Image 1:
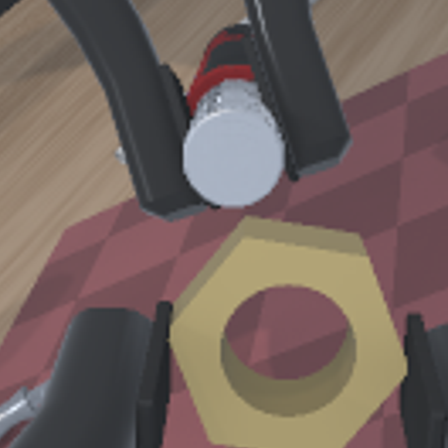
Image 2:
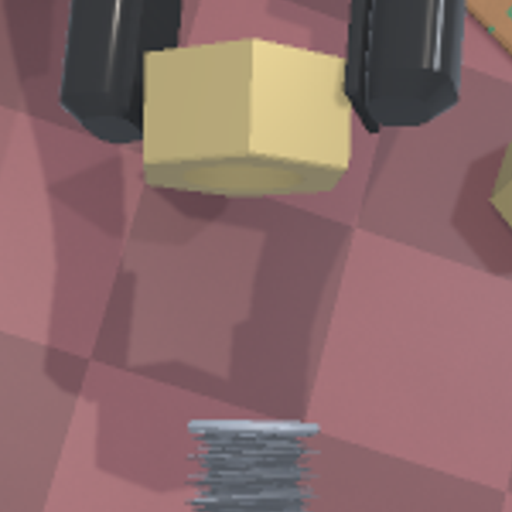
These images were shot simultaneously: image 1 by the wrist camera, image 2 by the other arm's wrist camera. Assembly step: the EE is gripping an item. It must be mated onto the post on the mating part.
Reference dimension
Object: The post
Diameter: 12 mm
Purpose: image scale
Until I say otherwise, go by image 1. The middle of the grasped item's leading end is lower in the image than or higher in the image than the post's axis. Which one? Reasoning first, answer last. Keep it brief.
Leading end at [286, 319], post at [233, 159]
Gap along the axis ≈ 24.0 mm
Pushed straight on, it lands at [280, 257]
Its miss has a component of 99.0 px down in the image
Scale that way ≈ 8.44 px/mm
Offset = 99.0 / 8.44 = 11.7 mm
Answer: lower
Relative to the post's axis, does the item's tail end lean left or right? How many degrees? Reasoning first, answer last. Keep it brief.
Leading end at [286, 319]
10 mm back along its center line: [288, 350]
If it were straight, that would be at [289, 353]
The difference has a component of 1.2 px left
At about 11.14 px/mm, that's 1.2 / 11.14 = 0.1 mm
Its tail end leans asin(0.1 / 10) = 1° that way, so its leading end points right
Answer: left, 1°
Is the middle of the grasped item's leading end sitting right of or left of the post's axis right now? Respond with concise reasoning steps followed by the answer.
Leading end at [286, 319], post at [233, 159]
Gap along the axis ≈ 24.0 mm
Pushed straight on, it lands at [280, 257]
Its miss has a component of 46.6 px right
Scale that way ≈ 8.57 px/mm
Offset = 46.6 / 8.57 = 5.4 mm
Answer: right
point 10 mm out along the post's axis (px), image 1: [232, 175]
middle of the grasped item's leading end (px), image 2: [242, 178]
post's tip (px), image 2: [253, 421]
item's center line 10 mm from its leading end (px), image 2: [245, 74]
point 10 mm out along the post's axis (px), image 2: [257, 306]
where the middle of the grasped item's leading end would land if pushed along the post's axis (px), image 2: [235, 423]
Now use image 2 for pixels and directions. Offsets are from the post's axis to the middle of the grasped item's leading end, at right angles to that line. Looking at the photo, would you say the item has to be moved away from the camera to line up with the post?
No
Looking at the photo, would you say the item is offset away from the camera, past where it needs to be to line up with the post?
Yes
